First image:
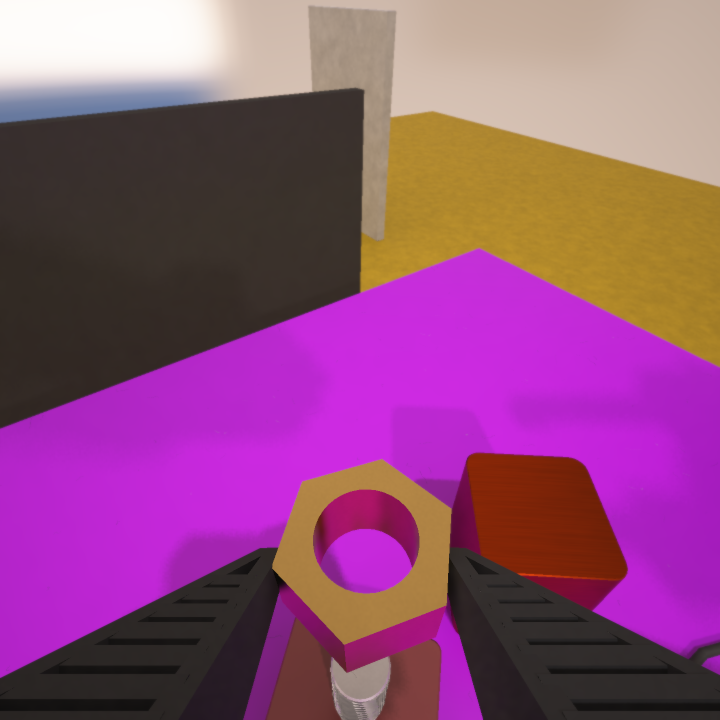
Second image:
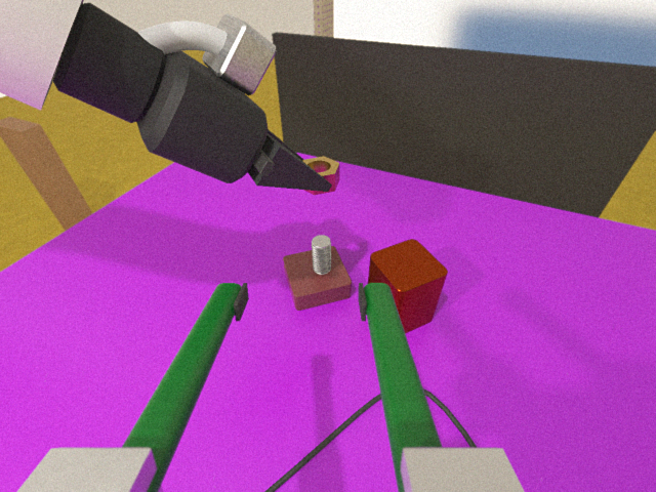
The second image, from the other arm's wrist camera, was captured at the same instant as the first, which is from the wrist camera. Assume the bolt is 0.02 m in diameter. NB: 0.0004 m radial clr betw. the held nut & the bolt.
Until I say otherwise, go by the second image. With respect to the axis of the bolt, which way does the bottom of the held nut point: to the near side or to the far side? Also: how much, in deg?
Near side, 1 degree
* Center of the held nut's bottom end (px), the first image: (365, 573)
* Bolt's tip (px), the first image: (360, 663)
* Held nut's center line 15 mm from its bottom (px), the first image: (366, 541)
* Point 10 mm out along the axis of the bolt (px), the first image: (361, 654)
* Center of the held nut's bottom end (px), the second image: (319, 183)
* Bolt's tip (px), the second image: (321, 240)
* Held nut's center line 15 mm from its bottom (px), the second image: (318, 168)
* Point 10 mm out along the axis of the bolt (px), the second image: (321, 233)
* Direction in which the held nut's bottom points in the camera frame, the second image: [0.03, 0.75, 0.66]
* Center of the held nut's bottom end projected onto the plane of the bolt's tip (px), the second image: (321, 240)
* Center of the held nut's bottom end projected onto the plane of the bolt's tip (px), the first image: (360, 662)
